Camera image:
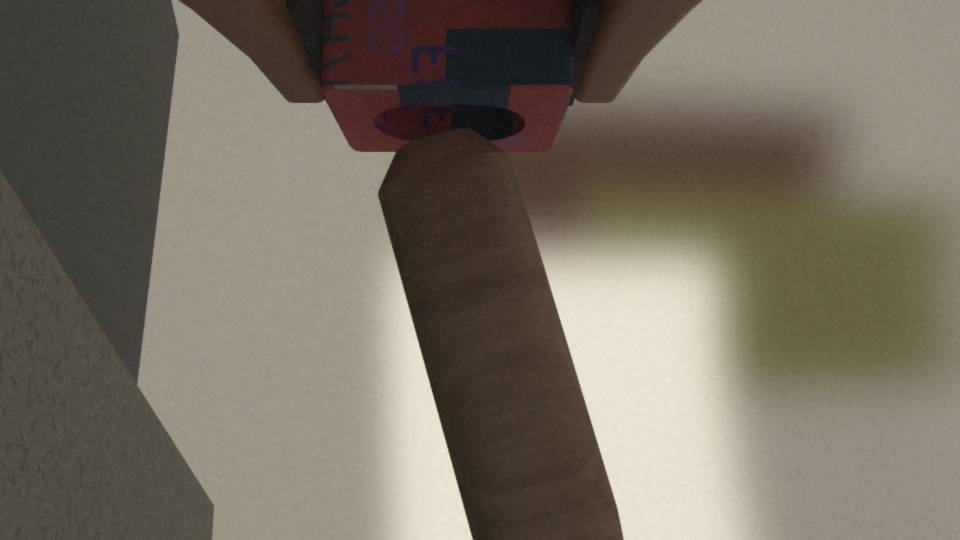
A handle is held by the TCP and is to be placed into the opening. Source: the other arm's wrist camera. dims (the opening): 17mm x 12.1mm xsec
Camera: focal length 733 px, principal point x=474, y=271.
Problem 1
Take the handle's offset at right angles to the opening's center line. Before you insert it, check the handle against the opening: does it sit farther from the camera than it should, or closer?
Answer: Farther

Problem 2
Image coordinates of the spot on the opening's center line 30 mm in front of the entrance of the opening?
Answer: x=448, y=396

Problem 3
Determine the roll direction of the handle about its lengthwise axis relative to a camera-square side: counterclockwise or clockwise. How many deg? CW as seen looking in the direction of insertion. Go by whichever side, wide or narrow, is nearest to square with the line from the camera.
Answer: Clockwise, 3°

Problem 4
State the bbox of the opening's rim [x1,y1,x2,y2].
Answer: [373, 104, 524, 142]

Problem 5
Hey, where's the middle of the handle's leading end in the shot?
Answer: x=435, y=143

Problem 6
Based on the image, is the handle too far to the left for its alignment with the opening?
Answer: Yes

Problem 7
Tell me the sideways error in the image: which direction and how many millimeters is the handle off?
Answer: Left, 1.6 mm

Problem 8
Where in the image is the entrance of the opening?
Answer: x=449, y=124

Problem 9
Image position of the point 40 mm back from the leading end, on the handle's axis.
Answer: x=537, y=495

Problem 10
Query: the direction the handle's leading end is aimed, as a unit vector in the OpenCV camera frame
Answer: [-0.28, -0.95, 0.14]

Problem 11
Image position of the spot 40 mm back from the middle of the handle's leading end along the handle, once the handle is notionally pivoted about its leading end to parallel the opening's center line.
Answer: x=432, y=511

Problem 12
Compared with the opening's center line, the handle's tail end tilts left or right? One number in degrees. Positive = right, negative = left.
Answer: 16

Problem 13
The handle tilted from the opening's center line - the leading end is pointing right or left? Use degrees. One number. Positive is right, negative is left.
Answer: -16

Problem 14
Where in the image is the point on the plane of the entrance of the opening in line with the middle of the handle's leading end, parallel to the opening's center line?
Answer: x=435, y=127

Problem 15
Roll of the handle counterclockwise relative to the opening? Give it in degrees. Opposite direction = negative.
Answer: -1

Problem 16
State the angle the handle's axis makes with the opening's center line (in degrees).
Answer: 16°
